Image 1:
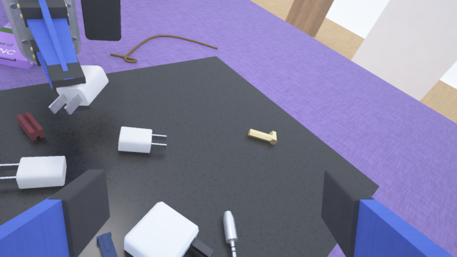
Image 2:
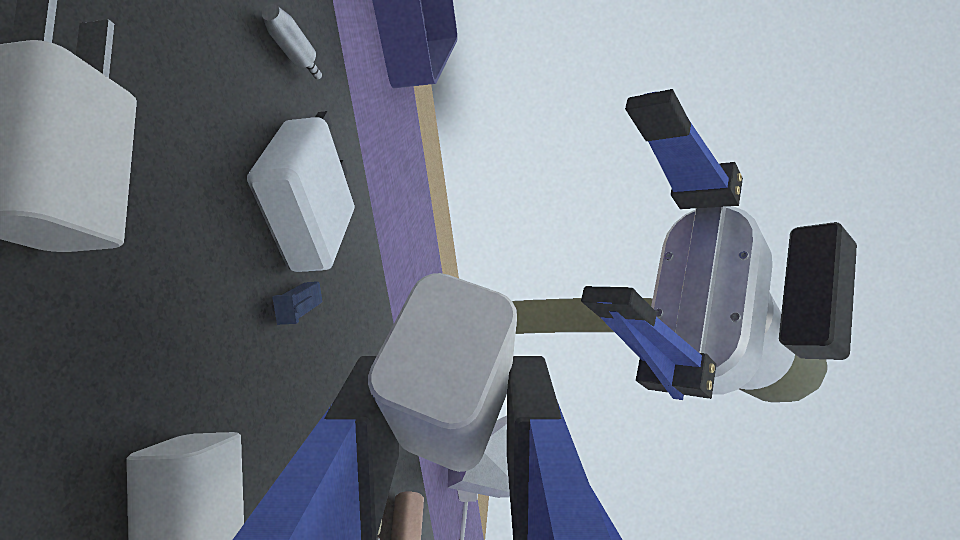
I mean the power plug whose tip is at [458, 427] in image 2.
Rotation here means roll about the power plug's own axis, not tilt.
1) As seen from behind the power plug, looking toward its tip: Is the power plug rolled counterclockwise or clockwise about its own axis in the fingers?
clockwise
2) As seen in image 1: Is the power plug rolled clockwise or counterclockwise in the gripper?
counterclockwise
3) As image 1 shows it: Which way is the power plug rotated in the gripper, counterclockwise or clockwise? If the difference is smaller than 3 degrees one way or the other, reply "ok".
counterclockwise
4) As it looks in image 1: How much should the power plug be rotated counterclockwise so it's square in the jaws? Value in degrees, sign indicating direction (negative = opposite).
-22
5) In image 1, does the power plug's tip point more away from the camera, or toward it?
toward
